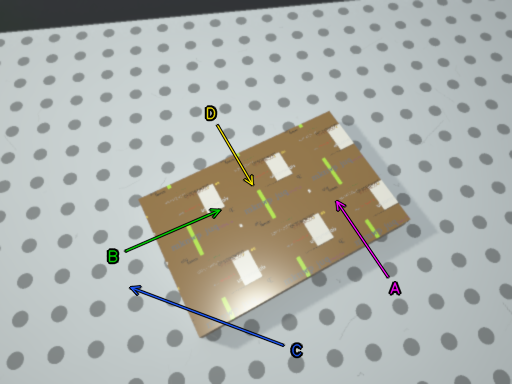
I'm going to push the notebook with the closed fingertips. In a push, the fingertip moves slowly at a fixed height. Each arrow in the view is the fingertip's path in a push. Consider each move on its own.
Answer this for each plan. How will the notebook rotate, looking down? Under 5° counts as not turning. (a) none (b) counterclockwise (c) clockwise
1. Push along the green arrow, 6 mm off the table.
c
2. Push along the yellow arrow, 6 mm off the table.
a
